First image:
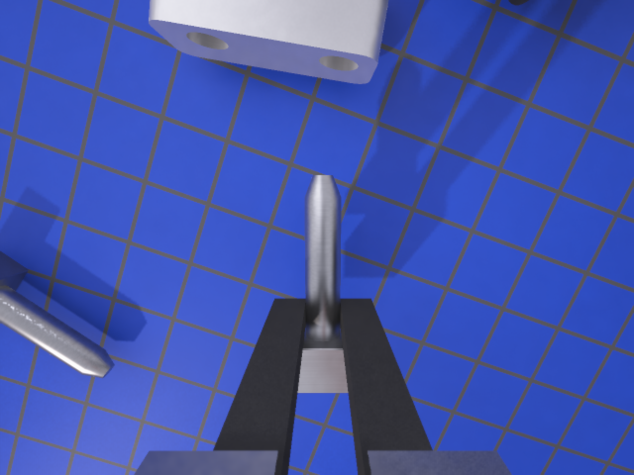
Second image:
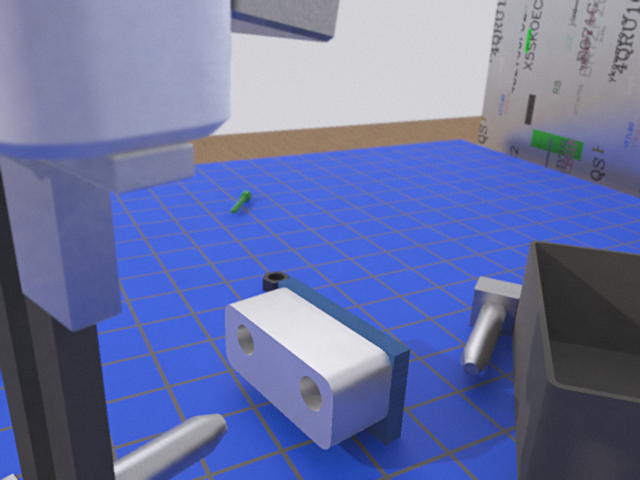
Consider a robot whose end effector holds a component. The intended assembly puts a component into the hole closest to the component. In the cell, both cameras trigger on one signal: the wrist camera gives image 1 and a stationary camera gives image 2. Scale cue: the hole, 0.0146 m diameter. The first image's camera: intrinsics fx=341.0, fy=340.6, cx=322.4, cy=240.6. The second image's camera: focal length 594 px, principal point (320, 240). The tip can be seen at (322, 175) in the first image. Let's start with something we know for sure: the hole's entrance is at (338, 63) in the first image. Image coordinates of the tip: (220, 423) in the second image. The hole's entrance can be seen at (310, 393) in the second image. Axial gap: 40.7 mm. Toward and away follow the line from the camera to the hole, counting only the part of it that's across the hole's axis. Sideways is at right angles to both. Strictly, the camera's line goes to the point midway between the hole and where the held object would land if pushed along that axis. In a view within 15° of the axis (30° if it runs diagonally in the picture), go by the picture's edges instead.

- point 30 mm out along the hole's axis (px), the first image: (325, 146)
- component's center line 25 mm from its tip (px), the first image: (322, 241)
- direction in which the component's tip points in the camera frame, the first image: [0.00, -0.98, -0.18]
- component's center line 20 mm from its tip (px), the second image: (172, 452)
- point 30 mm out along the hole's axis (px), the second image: (245, 423)
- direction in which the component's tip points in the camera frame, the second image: [0.67, -0.26, 0.69]
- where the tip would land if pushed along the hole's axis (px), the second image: (312, 382)
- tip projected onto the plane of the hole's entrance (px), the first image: (341, 58)
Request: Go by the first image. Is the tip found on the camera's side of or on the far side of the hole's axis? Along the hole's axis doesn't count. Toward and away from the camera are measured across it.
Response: camera's side
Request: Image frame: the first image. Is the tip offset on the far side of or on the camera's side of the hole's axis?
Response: camera's side
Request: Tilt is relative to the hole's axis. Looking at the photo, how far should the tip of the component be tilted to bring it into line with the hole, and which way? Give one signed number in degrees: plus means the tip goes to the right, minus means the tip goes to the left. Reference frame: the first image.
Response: 9.1°
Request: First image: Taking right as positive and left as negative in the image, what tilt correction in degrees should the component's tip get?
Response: 9.1°
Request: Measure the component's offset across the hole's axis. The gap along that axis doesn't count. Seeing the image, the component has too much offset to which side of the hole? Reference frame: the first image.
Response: The right
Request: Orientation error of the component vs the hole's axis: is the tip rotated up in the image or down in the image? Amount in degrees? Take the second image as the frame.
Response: 6.3° up
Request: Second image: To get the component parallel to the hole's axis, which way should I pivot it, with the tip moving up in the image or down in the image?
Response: down
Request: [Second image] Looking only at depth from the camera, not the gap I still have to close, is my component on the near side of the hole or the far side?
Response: It's on the near side.
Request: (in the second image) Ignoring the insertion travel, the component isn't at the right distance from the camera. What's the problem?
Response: It's too close to the camera.
